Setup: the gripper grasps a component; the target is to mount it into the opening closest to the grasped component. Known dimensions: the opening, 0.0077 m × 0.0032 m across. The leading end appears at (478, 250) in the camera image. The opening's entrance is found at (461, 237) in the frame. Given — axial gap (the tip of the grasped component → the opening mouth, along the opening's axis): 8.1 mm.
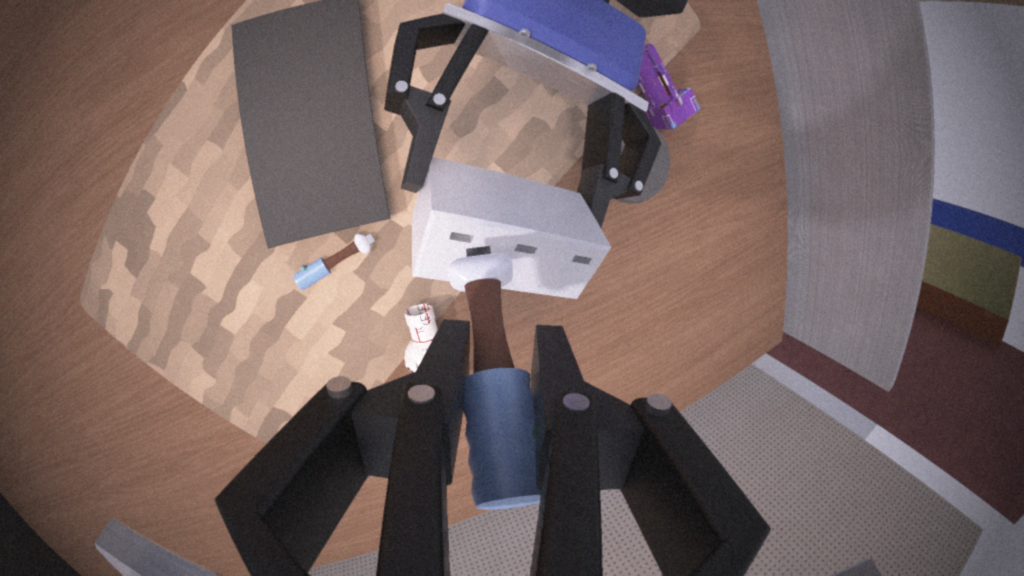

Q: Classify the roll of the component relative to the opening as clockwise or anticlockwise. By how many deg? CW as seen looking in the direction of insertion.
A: Anticlockwise, 23°
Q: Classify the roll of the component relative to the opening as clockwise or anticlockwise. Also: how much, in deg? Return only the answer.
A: Anticlockwise, 23°
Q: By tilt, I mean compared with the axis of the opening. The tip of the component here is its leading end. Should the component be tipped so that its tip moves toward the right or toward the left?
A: Its tip should move toward the left.
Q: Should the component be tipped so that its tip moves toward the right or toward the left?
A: Its tip should move toward the left.
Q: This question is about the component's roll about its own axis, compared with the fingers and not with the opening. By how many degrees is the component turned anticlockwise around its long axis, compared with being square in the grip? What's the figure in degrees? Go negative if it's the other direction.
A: 5
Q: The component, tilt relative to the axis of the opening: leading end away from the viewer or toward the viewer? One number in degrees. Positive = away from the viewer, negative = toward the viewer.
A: 1
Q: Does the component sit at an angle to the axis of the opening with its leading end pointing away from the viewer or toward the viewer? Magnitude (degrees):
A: Away, 1°
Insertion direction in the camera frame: [-0.19, -0.71, 0.68]
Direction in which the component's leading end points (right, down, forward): [-0.14, -0.71, 0.69]
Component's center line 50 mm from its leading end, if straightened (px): (507, 391)
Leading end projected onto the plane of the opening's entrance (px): (475, 234)
